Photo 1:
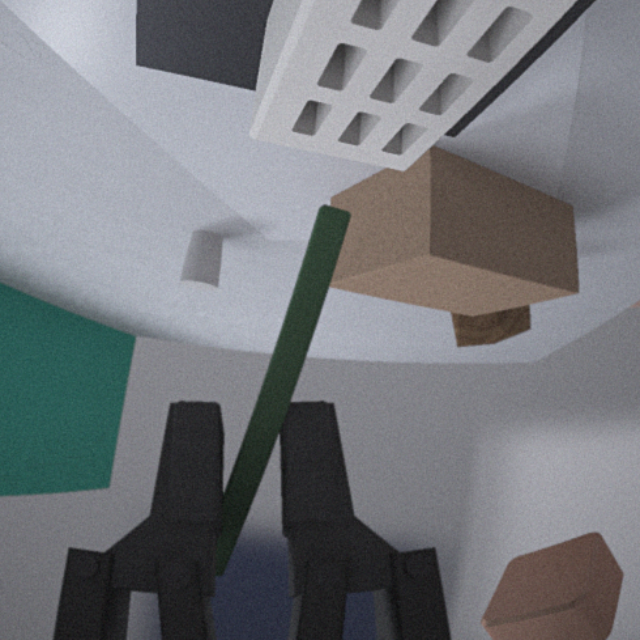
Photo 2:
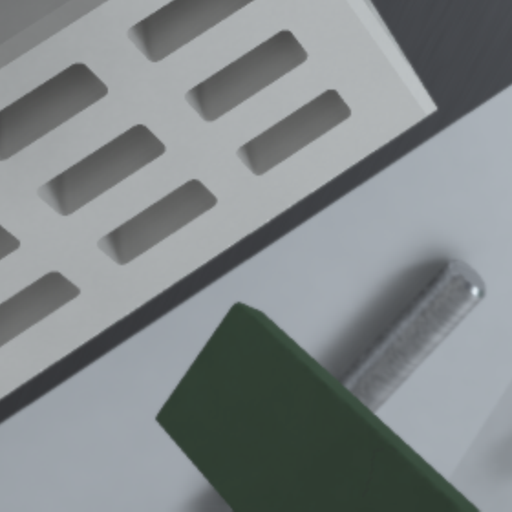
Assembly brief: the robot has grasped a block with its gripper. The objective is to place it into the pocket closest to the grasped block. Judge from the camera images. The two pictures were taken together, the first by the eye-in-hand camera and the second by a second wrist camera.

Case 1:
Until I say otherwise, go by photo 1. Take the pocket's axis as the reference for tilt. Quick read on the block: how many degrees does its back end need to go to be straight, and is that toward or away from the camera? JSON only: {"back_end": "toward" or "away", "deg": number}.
{"back_end": "toward", "deg": 19}

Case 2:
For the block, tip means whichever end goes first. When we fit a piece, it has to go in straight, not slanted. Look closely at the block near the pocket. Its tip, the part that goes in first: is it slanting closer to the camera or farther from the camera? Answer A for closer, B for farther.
A
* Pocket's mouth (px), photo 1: [340, 68]
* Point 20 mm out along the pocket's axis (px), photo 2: [179, 324]
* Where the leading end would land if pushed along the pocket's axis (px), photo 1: [343, 78]

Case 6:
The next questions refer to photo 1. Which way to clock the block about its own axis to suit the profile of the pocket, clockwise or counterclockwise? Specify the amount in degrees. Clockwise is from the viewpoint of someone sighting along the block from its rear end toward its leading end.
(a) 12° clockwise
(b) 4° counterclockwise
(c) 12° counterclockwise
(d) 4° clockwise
a

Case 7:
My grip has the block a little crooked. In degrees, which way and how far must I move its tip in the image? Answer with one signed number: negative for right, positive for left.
12°

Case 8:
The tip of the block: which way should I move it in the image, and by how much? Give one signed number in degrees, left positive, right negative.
12°

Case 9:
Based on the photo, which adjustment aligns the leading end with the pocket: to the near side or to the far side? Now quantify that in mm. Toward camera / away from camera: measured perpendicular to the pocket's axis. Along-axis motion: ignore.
Near side, 3.8 mm

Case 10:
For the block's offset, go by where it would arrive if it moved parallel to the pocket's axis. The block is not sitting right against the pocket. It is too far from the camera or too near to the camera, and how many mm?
Too far from the camera, by 3.8 mm.
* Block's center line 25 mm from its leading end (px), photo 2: [337, 494]
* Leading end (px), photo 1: [334, 209]
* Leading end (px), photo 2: [209, 363]
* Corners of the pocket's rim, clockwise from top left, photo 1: [338, 41], [368, 49], [342, 91], [315, 85]
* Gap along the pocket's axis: 30.3 mm
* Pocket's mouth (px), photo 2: [157, 222]
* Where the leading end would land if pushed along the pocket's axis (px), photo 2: [170, 201]
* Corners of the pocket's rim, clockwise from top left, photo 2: [93, 243], [195, 176], [220, 202], [121, 267]
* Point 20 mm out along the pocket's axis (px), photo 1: [335, 152]
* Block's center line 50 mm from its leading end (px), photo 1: [256, 444]
